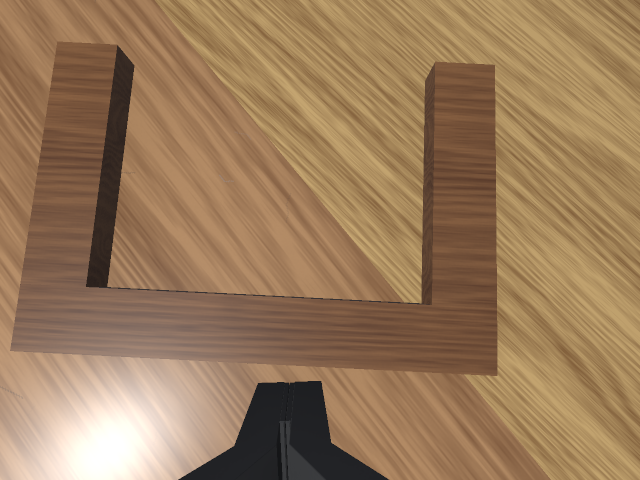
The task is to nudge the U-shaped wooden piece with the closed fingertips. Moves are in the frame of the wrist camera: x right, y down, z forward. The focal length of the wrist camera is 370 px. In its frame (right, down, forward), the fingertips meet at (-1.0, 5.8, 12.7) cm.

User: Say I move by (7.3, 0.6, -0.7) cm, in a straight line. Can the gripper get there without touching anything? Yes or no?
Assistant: Yes
